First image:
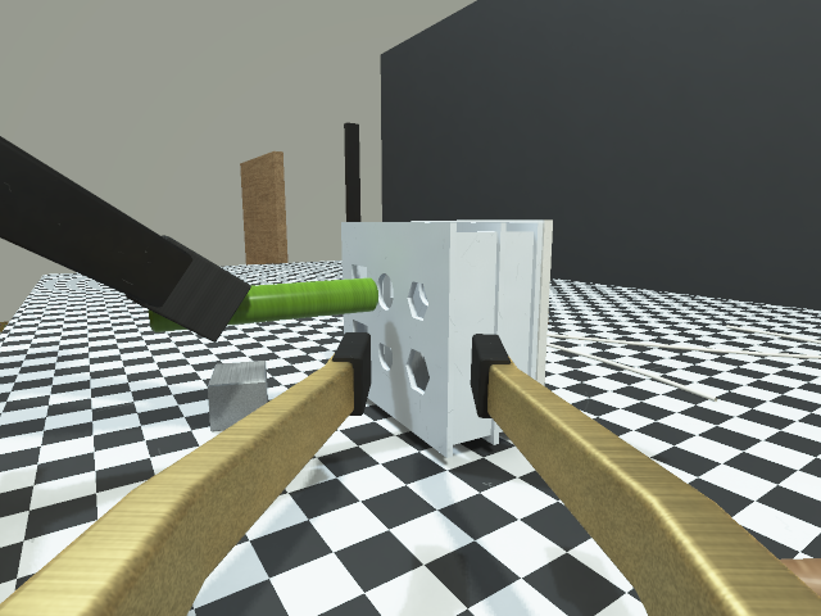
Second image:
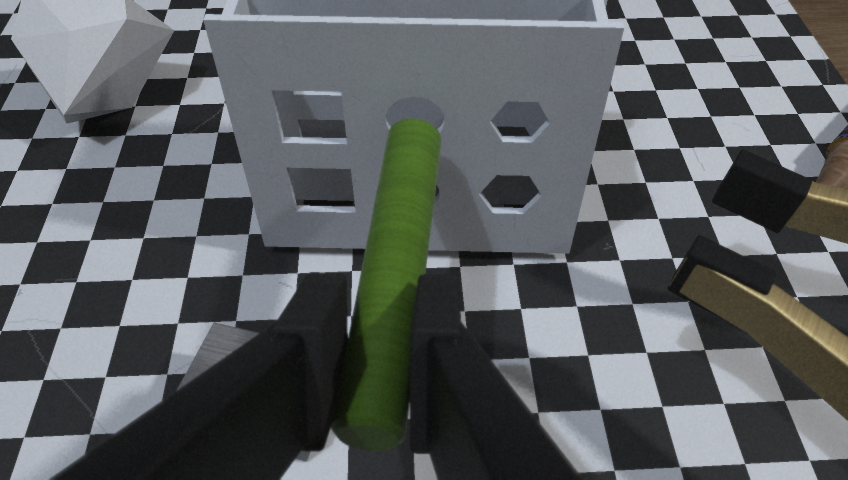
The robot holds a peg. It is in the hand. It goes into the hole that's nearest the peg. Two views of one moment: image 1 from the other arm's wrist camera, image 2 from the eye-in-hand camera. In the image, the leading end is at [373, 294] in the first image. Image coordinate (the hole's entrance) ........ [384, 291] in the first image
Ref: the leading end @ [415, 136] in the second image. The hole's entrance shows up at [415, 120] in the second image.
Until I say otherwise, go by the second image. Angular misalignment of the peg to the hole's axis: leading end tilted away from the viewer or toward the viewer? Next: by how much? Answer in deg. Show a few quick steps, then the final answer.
If it were straight, the peg would be seen about 41° from end-on
It's seen about 43° from end-on
Its tail end leans 43 - 41 = 2° away from the viewer, so its leading end points toward the viewer
So: Toward, 2°
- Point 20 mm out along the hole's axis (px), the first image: [342, 294]
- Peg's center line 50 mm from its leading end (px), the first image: [256, 304]
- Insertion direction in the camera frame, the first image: [0.87, -0.08, 0.48]
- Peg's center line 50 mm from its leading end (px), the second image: [391, 283]
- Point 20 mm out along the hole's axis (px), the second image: [411, 170]
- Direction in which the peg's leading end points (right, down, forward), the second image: [0.09, -0.77, 0.63]
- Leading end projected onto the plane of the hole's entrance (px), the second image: [415, 122]
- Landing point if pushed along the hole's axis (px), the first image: [385, 293]
